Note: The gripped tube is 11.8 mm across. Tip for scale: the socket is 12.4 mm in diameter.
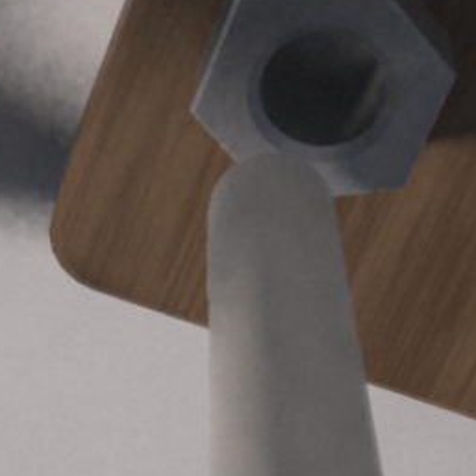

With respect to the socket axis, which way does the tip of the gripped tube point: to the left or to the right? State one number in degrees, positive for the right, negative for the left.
-3
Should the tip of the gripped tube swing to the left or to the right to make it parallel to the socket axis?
Right
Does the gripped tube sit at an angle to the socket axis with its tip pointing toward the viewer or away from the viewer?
Away
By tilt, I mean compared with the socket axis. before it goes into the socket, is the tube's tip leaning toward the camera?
no
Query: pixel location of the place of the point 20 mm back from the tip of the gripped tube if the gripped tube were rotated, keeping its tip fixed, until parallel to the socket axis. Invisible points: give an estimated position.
[265, 323]
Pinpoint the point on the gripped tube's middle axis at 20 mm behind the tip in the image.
[279, 298]
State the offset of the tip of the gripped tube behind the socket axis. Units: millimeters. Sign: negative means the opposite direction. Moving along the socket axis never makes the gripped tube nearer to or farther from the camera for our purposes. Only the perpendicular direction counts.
+6.7
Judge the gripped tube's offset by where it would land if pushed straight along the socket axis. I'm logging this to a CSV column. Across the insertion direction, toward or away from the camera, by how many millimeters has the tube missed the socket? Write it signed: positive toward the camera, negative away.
-6.7
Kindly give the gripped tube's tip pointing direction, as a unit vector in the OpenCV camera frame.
[-0.06, -0.36, 0.93]
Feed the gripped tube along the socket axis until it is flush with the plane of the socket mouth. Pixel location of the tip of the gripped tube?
[275, 155]
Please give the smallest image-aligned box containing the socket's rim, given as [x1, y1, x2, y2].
[259, 36, 385, 152]
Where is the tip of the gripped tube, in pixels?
[271, 212]
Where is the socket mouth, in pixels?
[322, 95]
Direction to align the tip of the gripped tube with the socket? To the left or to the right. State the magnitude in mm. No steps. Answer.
Right, 4.5 mm
